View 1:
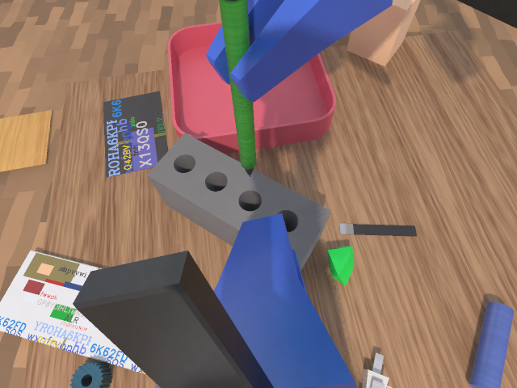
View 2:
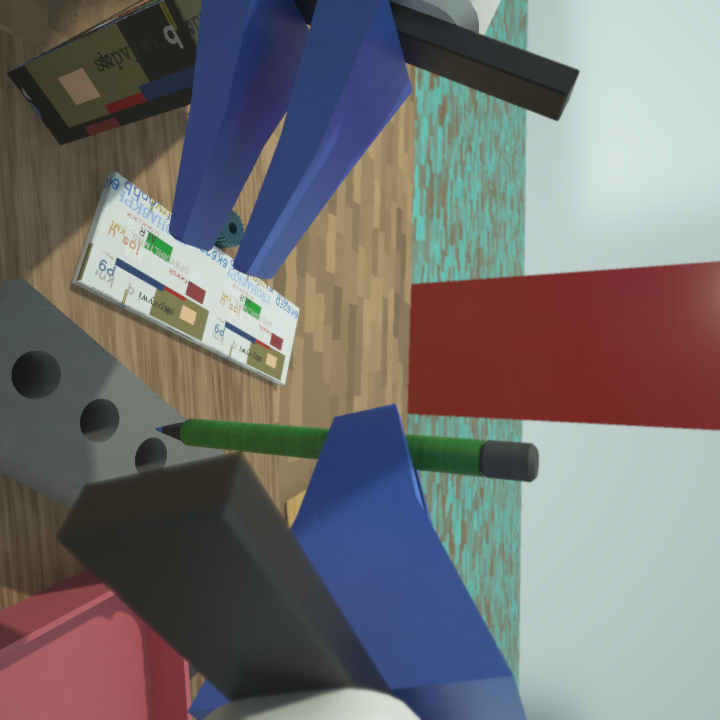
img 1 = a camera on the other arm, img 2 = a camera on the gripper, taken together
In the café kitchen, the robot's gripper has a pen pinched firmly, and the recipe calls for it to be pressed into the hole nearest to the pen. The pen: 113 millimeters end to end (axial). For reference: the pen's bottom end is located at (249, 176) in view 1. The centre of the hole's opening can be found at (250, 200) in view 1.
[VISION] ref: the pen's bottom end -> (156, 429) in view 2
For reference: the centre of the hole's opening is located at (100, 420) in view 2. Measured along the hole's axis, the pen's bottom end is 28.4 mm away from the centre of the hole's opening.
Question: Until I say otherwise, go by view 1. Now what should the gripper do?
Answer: It's lined up and straight, so push it straight in.
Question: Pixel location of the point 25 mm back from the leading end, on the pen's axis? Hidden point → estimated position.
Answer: (247, 150)
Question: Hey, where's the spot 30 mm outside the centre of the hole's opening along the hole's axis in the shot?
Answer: (247, 176)
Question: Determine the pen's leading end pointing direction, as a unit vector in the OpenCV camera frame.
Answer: [0.02, 0.46, 0.89]
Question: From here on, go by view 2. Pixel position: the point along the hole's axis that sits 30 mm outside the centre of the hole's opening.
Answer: (163, 425)
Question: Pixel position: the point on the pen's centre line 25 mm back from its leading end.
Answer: (217, 434)
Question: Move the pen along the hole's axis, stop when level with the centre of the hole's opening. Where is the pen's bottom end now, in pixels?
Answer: (96, 423)
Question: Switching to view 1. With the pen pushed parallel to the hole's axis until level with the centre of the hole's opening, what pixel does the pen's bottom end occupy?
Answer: (252, 199)
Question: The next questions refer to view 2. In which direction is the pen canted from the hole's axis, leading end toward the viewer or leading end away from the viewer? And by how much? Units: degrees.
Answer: 0.0°
